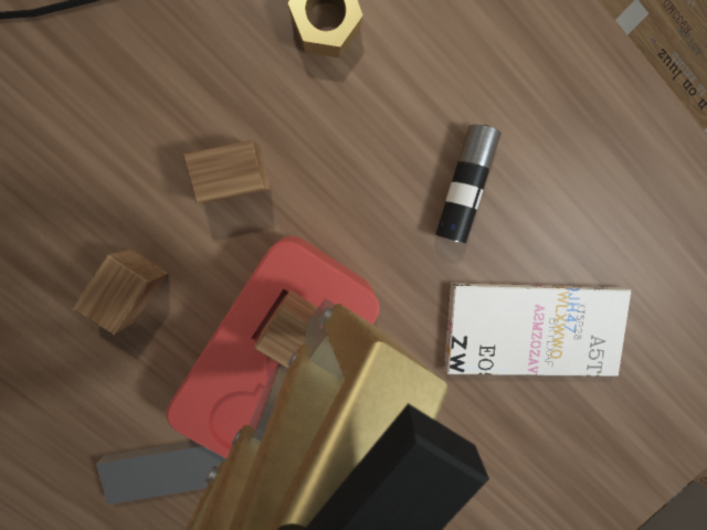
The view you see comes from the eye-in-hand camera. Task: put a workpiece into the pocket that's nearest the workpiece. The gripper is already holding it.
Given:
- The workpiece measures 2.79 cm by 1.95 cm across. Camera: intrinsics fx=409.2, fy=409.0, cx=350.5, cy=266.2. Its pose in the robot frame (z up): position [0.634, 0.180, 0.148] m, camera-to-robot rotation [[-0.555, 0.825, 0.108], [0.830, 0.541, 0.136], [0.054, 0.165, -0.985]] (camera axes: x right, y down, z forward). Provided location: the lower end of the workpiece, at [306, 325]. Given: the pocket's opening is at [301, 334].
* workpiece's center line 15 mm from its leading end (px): [302, 341]
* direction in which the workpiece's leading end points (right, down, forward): [0.01, -0.25, 0.97]
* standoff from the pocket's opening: 0.12 cm
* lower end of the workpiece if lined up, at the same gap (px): [301, 335]
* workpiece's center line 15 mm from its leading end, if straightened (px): [304, 338]
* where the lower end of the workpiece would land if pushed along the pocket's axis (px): [306, 325]
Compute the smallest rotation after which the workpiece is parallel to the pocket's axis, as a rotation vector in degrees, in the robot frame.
[0, -6, 0]
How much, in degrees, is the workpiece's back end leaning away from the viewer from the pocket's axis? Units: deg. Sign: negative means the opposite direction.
+6
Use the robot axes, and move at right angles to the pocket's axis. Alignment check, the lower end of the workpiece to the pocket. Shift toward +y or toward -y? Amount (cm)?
+y, 0.05 cm
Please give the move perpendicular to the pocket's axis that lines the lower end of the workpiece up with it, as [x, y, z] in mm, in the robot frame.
[4.8, 0.5, 0.0]
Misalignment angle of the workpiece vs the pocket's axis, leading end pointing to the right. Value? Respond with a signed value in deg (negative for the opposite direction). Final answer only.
+3
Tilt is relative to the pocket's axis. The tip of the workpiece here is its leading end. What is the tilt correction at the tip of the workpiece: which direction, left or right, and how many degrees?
Left, 3°
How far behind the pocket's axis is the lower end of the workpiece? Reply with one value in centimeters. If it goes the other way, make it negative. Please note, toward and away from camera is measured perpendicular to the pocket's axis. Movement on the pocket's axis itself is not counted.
-0.46
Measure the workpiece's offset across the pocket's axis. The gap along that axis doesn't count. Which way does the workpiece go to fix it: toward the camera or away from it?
Away from the camera, 4.6 mm.
